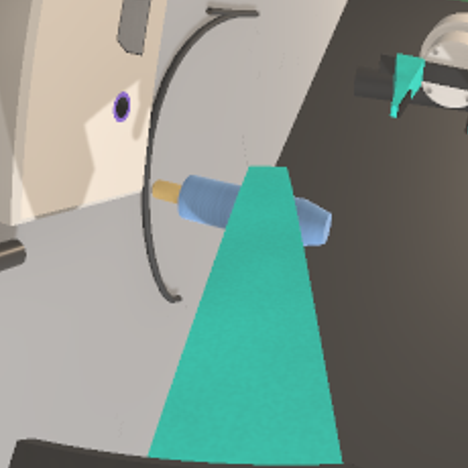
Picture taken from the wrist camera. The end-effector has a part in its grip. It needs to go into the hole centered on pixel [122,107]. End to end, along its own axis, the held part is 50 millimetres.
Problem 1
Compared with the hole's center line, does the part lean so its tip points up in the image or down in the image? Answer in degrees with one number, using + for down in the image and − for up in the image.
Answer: -1
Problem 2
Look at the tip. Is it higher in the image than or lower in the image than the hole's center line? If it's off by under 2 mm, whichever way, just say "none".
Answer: Lower
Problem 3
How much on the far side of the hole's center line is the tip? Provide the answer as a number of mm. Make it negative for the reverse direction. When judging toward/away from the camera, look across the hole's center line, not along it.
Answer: 8.1
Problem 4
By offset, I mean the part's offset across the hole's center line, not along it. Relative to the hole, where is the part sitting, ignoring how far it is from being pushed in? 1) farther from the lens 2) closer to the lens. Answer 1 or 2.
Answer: 1
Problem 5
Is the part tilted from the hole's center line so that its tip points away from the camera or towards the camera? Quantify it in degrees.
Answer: Away, 1°
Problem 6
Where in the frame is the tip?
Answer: (155, 188)
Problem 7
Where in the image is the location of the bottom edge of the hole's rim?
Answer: (119, 117)
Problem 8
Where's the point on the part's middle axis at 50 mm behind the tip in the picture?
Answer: (326, 228)
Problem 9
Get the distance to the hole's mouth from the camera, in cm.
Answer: 14.1 cm
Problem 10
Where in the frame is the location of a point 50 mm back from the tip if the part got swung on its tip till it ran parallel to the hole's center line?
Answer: (328, 224)
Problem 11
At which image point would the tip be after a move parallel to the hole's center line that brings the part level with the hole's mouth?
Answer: (123, 180)
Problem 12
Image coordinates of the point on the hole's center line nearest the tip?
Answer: (154, 112)
